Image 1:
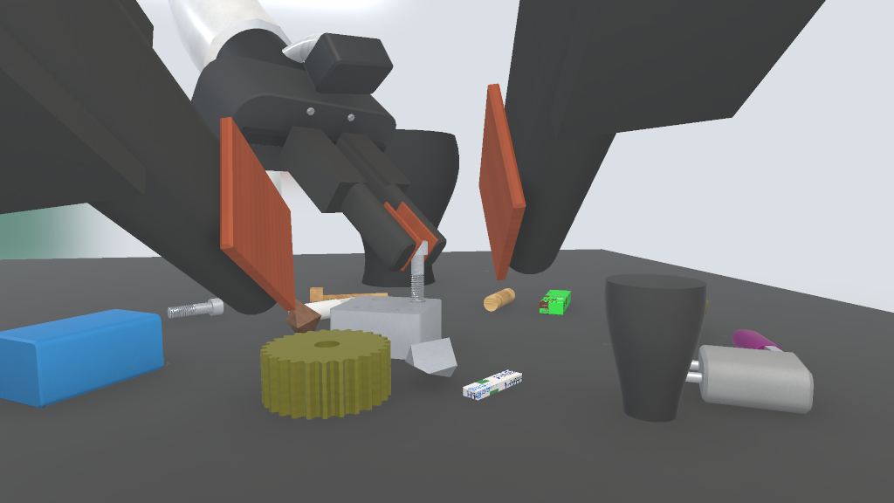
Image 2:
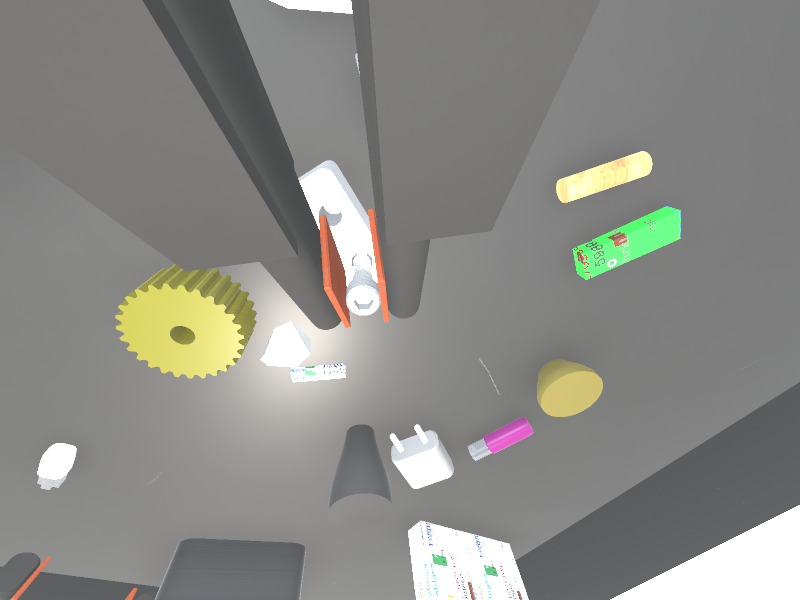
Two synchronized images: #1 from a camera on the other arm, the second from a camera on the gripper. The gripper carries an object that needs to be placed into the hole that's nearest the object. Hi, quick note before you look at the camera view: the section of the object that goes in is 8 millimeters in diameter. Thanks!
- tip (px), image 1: [417, 300]
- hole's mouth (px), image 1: [417, 301]
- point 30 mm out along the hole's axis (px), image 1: [417, 251]
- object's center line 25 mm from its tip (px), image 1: [417, 259]
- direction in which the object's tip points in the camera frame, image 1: [-0.01, 1.00, 0.10]
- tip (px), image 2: [362, 261]
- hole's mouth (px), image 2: [362, 262]
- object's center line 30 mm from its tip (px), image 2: [363, 293]
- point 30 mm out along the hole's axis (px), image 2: [362, 294]
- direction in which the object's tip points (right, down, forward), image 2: [-0.12, -0.50, 0.86]
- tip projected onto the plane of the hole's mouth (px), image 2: [362, 261]
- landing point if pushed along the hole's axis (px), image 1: [417, 301]
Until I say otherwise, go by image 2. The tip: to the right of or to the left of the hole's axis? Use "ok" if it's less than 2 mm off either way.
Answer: ok
